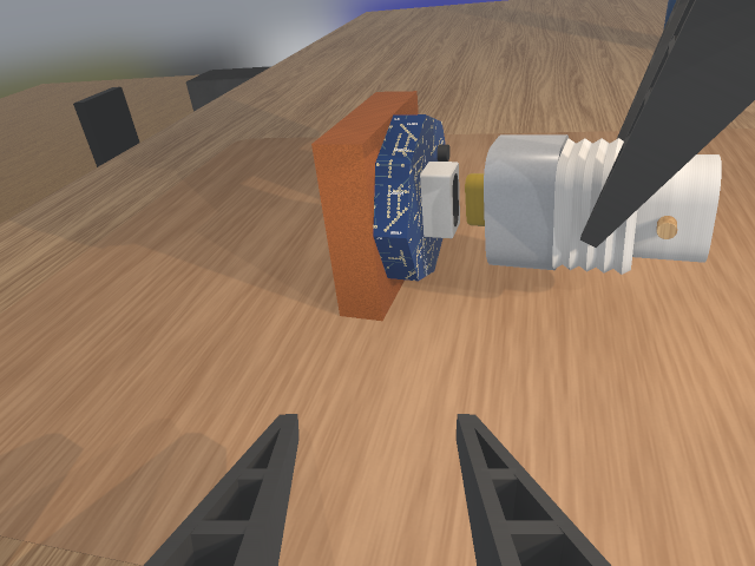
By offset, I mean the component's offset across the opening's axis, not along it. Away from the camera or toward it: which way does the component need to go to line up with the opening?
away
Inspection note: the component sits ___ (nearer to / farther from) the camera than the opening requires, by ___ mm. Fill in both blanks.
Nearer to, 3.2 mm
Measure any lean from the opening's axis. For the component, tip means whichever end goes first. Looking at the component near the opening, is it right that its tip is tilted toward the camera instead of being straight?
No
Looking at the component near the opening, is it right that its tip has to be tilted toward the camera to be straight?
Yes
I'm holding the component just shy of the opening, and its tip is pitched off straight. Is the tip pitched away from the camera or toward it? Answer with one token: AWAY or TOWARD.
AWAY
